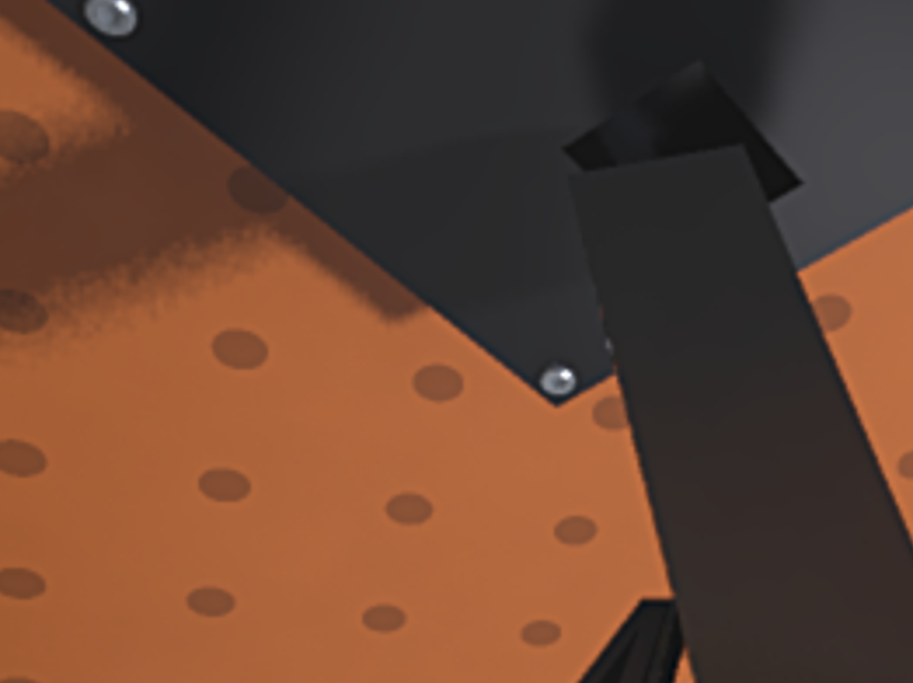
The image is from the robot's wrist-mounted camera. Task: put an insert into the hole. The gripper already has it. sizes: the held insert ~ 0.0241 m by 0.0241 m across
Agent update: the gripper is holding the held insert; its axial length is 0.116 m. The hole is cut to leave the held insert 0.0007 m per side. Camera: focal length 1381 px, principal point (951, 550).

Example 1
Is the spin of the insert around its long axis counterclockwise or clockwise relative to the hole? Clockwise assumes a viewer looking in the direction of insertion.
clockwise

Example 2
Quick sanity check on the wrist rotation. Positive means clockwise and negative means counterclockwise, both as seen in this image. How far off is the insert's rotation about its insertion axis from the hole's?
31°

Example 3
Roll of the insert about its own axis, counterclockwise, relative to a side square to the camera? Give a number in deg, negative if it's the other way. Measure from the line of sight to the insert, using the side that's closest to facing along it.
-7

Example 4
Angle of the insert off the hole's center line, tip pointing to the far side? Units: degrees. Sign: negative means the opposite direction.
7

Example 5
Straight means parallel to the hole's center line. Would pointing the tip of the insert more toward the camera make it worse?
No
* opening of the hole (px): (685, 166)
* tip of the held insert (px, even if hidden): (669, 231)
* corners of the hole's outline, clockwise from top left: (560, 149), (698, 60), (804, 183), (673, 260)
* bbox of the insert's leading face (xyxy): [573, 147, 754, 311]
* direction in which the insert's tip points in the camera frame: [-0.31, -0.69, 0.66]
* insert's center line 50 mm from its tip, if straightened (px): (661, 493)
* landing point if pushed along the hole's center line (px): (670, 170)
